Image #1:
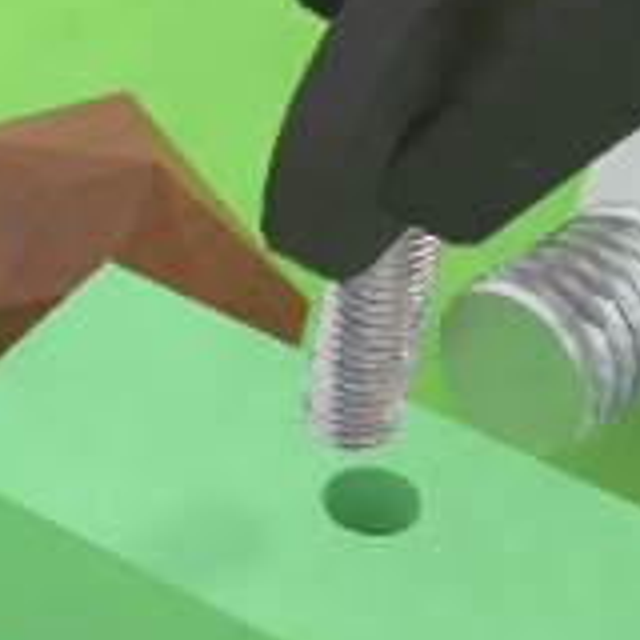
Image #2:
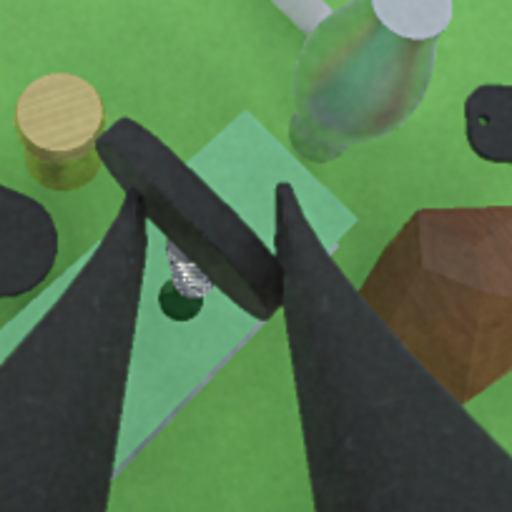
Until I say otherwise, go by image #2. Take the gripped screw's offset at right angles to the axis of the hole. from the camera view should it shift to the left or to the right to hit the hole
to the left
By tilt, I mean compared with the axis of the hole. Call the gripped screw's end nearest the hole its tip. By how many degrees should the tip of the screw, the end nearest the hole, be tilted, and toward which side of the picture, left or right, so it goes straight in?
7° to the left
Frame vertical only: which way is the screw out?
Toward the top
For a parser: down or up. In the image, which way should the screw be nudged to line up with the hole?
down
